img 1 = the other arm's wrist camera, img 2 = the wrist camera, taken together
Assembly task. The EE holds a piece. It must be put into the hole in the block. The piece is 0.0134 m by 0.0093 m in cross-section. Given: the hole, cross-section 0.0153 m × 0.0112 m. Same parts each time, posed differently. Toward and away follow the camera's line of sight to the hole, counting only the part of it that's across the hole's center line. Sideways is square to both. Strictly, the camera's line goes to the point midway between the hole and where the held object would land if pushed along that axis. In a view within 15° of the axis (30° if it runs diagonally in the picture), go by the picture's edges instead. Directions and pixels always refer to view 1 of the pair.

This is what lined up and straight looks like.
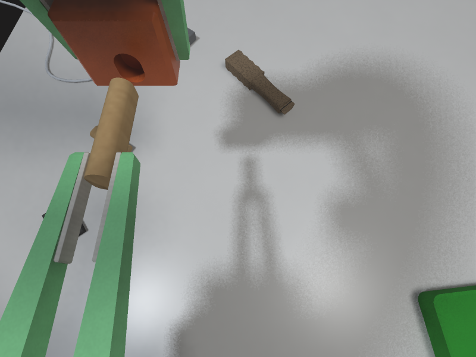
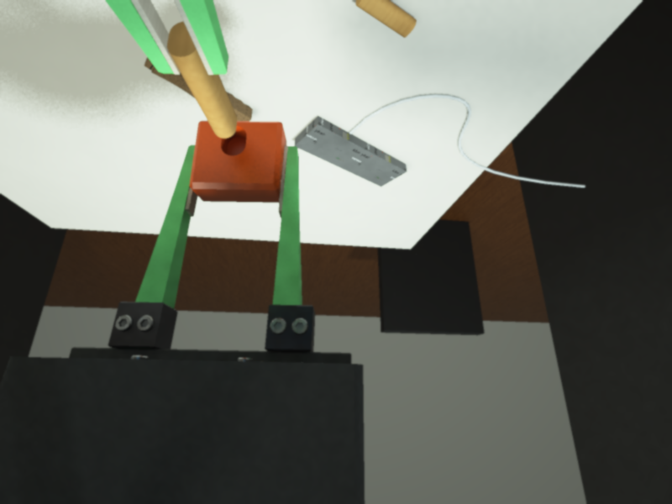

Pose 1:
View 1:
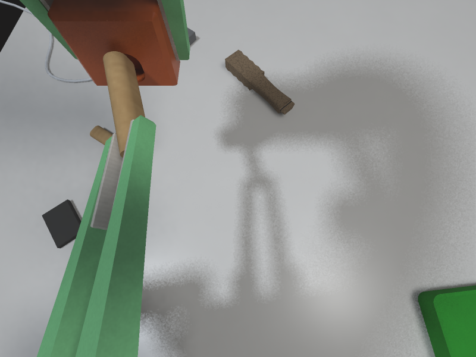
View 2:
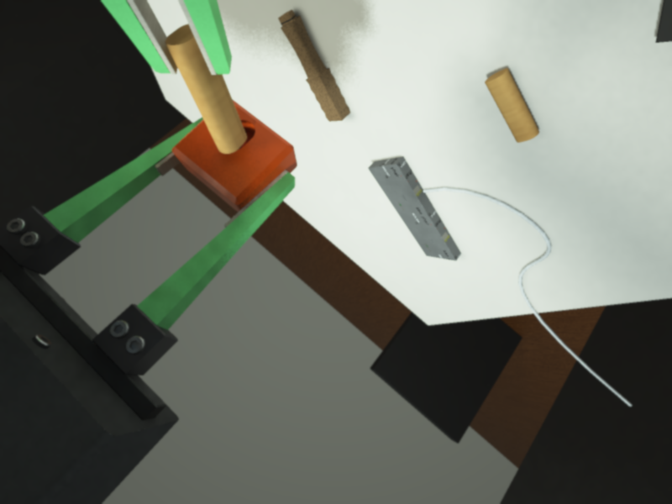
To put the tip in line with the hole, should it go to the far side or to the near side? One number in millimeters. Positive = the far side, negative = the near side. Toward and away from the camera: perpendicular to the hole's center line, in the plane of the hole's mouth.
3
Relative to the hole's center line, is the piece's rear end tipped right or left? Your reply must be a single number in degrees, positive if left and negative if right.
-18
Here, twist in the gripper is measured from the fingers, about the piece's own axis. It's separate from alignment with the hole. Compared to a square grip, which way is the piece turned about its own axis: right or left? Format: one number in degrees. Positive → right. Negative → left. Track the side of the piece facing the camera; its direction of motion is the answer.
26
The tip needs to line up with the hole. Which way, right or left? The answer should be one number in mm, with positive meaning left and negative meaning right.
-4
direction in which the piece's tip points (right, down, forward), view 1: [-0.28, -0.93, 0.24]

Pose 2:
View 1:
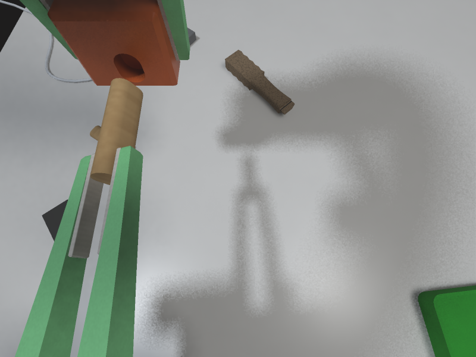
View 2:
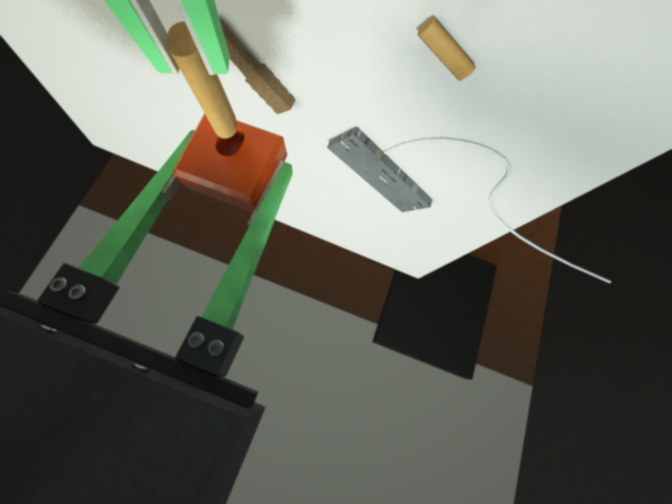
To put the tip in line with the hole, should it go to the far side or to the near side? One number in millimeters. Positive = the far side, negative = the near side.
-2
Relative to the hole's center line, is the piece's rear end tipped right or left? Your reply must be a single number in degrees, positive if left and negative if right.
-2
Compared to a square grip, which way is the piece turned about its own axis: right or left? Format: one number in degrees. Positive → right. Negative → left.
-11
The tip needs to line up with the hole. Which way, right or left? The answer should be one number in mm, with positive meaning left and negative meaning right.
1
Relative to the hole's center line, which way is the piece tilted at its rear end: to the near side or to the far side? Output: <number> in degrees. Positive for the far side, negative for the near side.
0
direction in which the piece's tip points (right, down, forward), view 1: [-0.02, -0.92, 0.39]
